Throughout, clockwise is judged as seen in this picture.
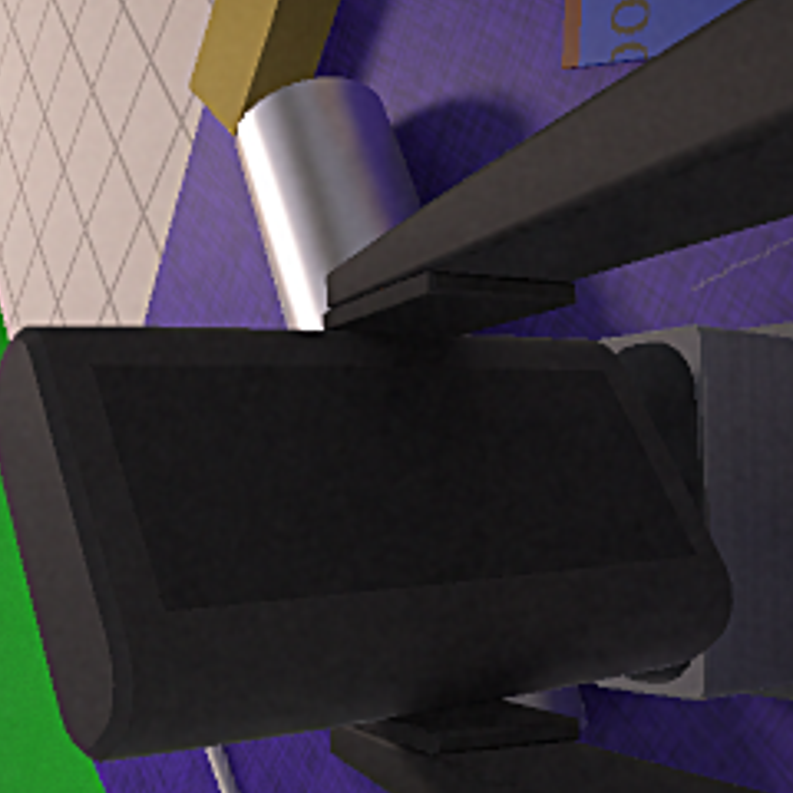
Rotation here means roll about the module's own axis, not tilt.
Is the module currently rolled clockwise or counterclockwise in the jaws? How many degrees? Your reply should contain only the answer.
32° counterclockwise

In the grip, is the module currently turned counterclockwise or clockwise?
counterclockwise

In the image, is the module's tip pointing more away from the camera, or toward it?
away
